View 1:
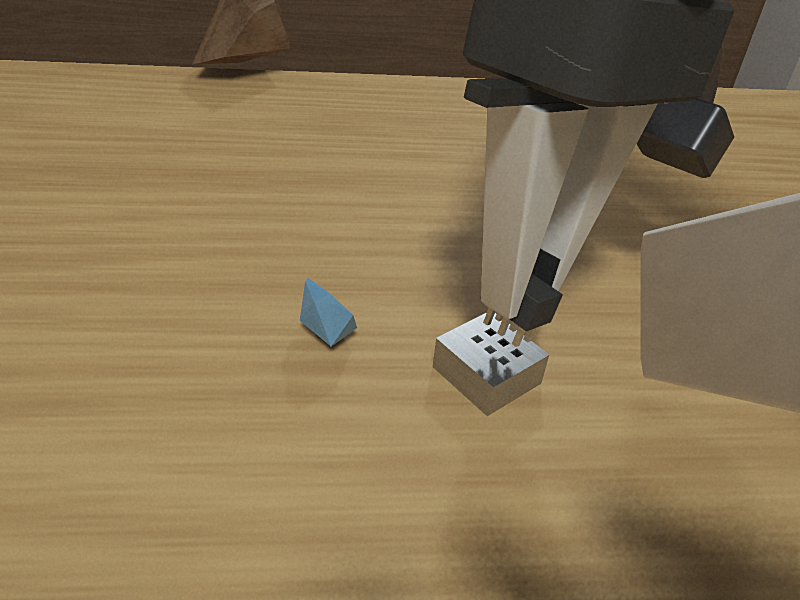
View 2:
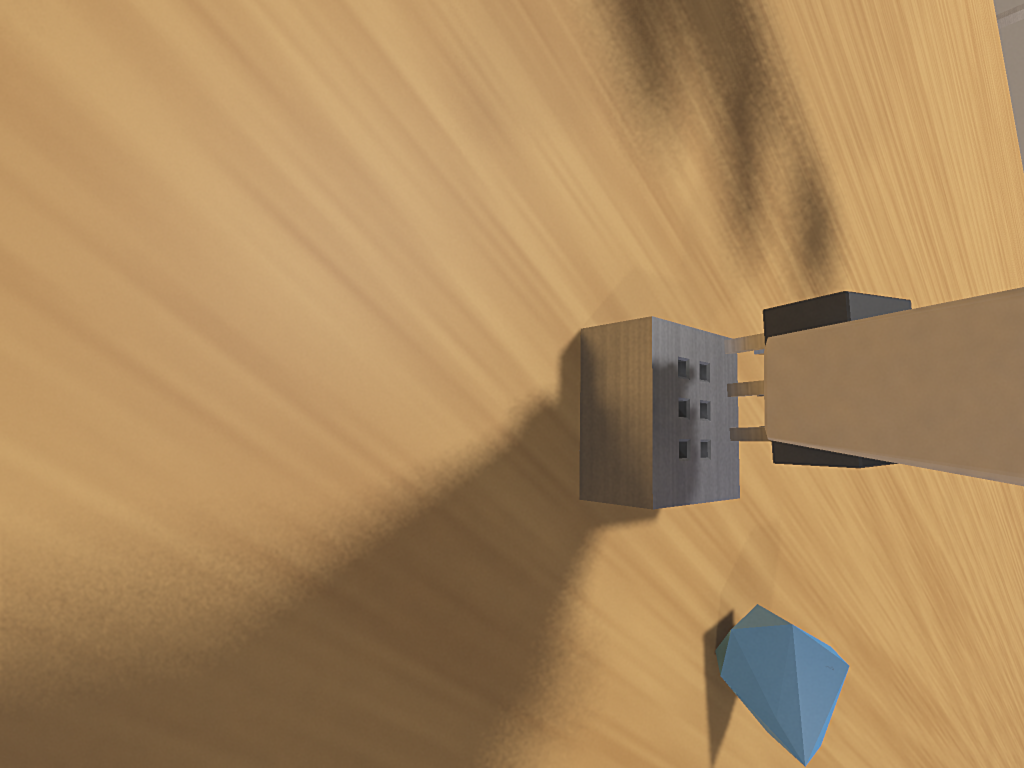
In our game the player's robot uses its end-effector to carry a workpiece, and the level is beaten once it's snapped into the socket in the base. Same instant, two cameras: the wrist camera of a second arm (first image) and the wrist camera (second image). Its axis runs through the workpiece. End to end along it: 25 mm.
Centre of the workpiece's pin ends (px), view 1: (506, 331)
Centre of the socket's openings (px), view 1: (496, 346)
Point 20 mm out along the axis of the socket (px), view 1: (504, 310)
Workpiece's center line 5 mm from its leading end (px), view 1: (510, 322)
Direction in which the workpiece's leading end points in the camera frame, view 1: [-0.25, 0.83, 0.49]
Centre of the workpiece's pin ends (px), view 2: (746, 390)
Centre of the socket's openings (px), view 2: (695, 409)
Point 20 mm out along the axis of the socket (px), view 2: (800, 407)
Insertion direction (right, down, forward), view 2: [-0.66, 0.06, 0.75]
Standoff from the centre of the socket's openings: 10.6 mm
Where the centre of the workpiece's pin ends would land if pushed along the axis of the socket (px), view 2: (694, 392)
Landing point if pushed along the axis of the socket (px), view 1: (502, 350)
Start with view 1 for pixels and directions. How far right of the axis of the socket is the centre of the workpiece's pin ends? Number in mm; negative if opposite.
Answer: +2.8
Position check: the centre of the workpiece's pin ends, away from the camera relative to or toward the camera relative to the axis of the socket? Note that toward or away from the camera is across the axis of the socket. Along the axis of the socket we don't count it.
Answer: Toward
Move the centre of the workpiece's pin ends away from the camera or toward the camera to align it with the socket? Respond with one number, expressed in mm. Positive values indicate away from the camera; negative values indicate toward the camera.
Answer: +2.0
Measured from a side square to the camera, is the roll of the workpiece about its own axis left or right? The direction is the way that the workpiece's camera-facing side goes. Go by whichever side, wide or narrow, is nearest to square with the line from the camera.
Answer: Left
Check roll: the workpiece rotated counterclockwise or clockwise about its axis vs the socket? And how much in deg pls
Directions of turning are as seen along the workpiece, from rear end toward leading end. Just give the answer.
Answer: 3.4° counterclockwise
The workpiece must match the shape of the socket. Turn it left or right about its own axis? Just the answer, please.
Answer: Left
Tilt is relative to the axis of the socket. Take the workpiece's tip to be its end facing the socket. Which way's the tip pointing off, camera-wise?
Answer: Toward the camera.
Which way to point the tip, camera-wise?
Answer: Away from the camera.
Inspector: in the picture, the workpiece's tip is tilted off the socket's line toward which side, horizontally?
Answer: Left
